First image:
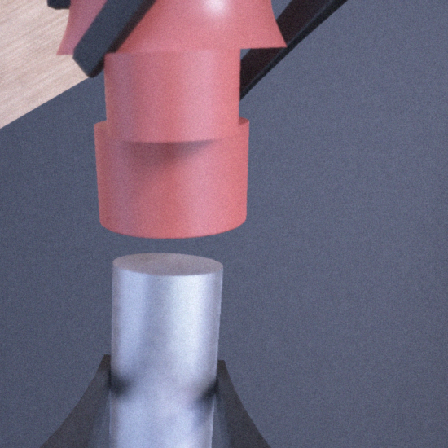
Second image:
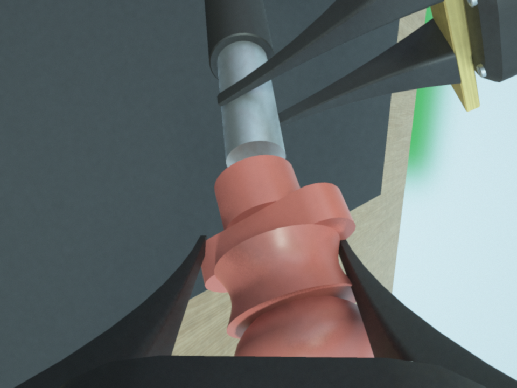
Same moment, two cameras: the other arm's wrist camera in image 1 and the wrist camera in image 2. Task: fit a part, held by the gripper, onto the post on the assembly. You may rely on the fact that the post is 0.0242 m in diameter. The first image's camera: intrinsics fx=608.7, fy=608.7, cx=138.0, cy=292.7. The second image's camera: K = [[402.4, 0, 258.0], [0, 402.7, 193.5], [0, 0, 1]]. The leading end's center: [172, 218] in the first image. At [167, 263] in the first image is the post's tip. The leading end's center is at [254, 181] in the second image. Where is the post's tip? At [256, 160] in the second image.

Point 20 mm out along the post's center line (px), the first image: [171, 170]
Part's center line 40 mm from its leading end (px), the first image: [169, 17]
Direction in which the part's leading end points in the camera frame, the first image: [0.04, 0.93, 0.37]
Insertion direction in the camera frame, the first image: [-0.03, 0.97, 0.25]
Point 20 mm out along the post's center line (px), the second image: [262, 202]
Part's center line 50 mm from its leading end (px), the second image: [291, 302]
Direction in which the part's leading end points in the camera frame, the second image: [-0.25, -0.81, 0.53]
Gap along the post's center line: 9.7 mm
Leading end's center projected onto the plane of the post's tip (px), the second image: [251, 161]
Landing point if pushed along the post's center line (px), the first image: [170, 261]
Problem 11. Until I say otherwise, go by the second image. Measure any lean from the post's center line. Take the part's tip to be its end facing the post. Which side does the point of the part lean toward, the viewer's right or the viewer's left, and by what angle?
The viewer's left, 7.9°
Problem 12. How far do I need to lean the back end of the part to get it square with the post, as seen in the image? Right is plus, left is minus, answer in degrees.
-7.9°
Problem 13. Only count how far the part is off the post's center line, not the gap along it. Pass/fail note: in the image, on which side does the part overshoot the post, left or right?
Left
